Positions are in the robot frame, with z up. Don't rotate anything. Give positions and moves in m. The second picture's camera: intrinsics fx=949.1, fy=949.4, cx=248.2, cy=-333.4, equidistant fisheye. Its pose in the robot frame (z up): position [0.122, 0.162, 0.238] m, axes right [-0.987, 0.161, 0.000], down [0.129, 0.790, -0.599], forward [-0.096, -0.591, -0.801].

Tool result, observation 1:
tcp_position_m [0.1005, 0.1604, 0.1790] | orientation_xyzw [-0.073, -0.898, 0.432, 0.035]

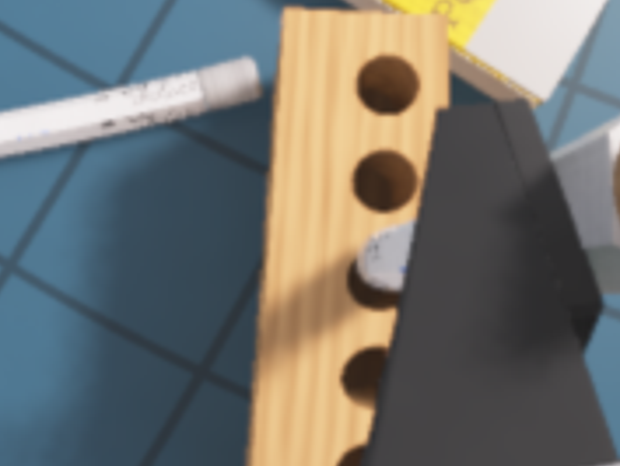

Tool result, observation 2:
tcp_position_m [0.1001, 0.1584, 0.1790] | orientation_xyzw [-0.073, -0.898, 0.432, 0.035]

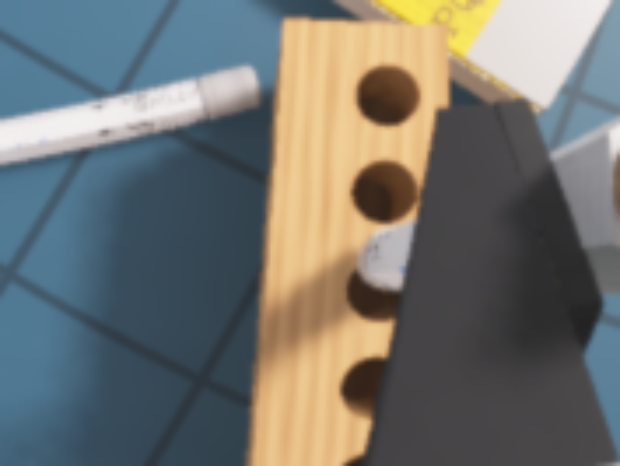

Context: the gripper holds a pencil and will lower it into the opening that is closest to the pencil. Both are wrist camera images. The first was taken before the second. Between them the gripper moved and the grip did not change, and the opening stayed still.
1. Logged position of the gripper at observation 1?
[0.1005, 0.1604, 0.1790]

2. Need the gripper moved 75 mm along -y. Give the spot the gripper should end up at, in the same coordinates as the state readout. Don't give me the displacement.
[0.1001, 0.0834, 0.1790]

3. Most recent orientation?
[-0.073, -0.898, 0.432, 0.035]
